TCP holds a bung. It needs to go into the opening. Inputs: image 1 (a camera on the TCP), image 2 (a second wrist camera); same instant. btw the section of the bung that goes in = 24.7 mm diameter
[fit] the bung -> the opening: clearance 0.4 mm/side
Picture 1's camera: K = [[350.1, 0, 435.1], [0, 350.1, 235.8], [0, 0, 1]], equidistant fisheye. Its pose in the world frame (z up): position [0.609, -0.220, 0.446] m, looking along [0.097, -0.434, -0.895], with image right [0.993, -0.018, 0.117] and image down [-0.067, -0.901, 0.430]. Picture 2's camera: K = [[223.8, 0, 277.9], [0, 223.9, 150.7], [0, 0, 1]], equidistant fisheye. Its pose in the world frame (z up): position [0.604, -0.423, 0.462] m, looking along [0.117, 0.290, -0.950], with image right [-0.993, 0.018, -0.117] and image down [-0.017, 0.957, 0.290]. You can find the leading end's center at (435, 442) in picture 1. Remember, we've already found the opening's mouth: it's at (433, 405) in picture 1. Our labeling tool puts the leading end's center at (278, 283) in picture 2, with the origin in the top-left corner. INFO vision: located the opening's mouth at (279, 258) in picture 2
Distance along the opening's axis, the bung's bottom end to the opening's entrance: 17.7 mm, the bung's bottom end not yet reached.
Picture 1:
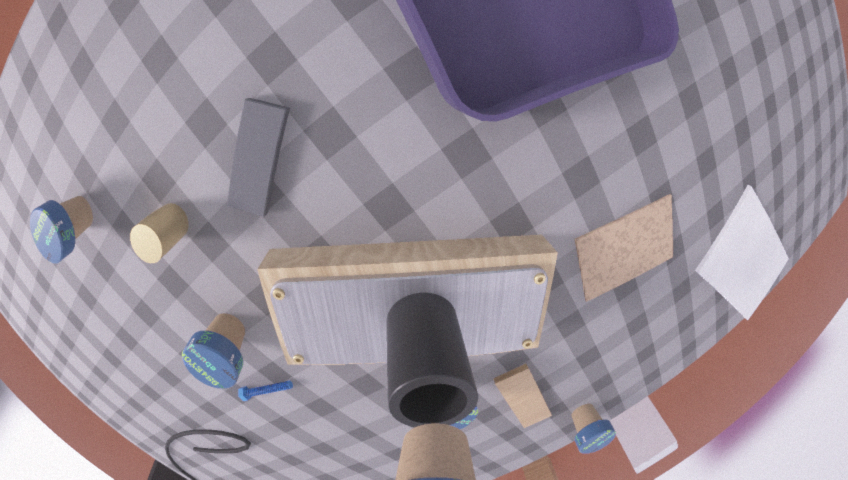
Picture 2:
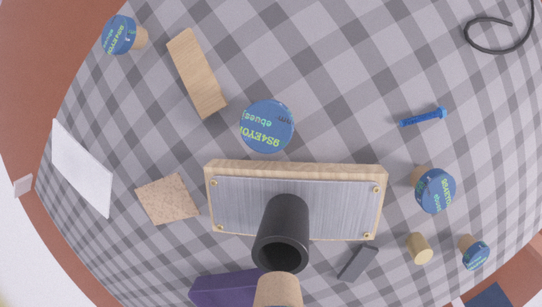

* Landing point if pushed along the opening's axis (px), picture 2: (281, 260)

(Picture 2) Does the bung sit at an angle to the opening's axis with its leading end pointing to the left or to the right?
Left
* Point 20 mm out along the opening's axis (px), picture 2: (275, 284)
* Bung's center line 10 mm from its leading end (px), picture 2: (278, 298)
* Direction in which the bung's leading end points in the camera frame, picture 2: [0.00, -0.36, 0.93]
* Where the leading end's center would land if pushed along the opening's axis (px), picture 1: (430, 402)
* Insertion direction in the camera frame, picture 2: [0.12, -0.29, 0.95]
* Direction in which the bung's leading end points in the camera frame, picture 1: [0.00, -0.36, 0.93]
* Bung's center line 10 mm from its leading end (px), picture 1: (435, 466)

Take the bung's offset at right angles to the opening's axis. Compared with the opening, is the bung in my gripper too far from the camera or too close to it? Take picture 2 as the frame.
It's too far from the camera.

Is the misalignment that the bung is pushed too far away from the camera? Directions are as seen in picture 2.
Yes

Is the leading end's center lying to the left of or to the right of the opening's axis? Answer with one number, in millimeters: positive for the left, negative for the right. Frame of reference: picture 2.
-1.5
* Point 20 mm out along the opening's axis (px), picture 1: (440, 450)

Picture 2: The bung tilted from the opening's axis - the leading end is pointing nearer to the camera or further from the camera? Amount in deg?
Nearer, 4°
